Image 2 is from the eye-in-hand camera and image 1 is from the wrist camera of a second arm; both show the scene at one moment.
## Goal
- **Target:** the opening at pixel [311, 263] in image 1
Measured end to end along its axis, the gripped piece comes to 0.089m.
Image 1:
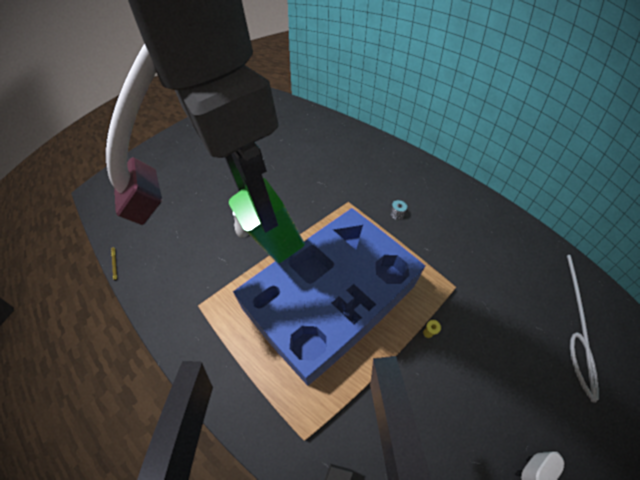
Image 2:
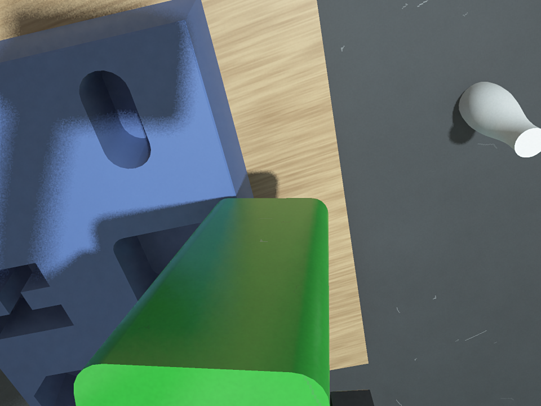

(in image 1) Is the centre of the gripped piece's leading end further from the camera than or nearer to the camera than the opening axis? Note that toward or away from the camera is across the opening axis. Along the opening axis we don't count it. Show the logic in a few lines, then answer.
Image 1: tip at (283, 241), opening at (311, 263)
Image 2: tip at (271, 252), opening at (177, 271)
Let g be the gap along the axis, d the offset away from image 1's camera, and s the offset to the right in image 1
s ≈ -27.6 mm
In image 1 it looks 24.5 mm out along the axis: 0.54 g + 0.84 d + 0.07 s = 24.5
In image 2 it looks 29.2 mm across the axis (right is positive): 0.99 d - 0.16 s = 29.2
Solving: g = 10.0 mm, d = 25.0 mm
So: further
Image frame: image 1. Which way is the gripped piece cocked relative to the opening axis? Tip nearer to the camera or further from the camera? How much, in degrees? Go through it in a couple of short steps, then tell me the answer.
Tip at (283, 241)
30 mm back along its center line: (275, 230)
If it were straight, that would be at (280, 223)
The difference has a component of 5.9 px nearer to the camera
At about 0.77 px/mm, that's 5.9 / 0.77 = 7.7 mm
Its back end leans asin(7.7 / 30) = 15° that way, so its tip points further from the camera
So: further, 15°
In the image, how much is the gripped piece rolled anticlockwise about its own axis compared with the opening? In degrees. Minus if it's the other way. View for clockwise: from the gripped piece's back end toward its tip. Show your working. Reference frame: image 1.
Across its tip, its midline runs from (268, 251) to (297, 231)
Matched to the opening, that would run from (270, 253) to (295, 229)
So it's rolled about 9° clockwise
So: -9
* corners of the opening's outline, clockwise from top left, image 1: (286, 262), (312, 243), (336, 264), (309, 285)
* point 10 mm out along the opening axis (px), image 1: (311, 258)
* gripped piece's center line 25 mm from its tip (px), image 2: (261, 285)
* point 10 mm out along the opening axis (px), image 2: (174, 290)
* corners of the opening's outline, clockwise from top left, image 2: (108, 241), (214, 219), (240, 299), (145, 317)
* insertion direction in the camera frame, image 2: [-0.05, -0.53, 0.85]
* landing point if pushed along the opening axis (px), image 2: (270, 234)
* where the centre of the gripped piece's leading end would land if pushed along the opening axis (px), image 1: (283, 247)
